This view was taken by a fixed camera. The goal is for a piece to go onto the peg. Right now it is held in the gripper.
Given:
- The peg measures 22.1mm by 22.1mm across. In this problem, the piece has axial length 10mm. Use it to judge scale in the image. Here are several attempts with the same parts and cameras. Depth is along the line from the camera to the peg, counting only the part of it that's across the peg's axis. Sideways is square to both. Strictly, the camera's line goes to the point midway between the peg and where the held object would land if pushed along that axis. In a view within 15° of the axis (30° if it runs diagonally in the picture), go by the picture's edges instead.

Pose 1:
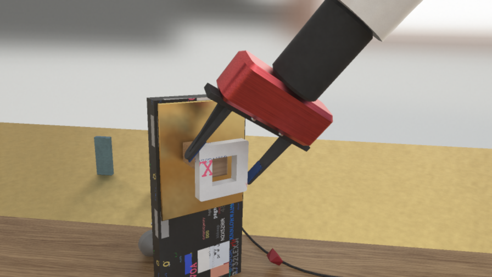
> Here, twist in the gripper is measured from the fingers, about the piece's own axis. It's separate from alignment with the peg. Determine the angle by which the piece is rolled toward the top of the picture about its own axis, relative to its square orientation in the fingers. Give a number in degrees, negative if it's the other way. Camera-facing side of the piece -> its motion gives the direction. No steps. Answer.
-28.8

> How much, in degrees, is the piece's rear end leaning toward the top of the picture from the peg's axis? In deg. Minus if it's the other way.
0.0

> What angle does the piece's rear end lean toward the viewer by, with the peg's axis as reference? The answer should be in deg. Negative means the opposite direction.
0.0
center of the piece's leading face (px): [219, 167]

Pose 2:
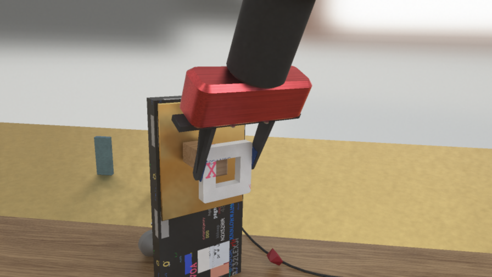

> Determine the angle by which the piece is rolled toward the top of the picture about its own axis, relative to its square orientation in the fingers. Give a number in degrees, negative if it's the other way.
0.0

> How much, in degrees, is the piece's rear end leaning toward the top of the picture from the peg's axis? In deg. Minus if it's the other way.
0.0

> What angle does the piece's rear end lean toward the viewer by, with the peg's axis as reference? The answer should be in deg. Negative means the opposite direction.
0.0
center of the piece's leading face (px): [223, 169]
